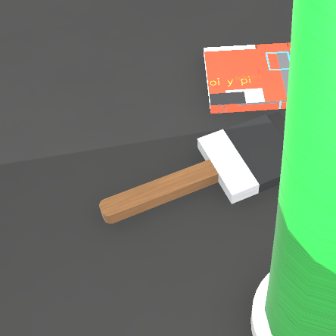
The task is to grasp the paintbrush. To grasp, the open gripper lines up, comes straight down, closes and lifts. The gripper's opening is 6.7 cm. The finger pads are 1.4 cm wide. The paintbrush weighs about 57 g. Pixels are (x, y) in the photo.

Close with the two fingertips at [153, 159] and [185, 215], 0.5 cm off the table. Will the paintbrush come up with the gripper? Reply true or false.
true
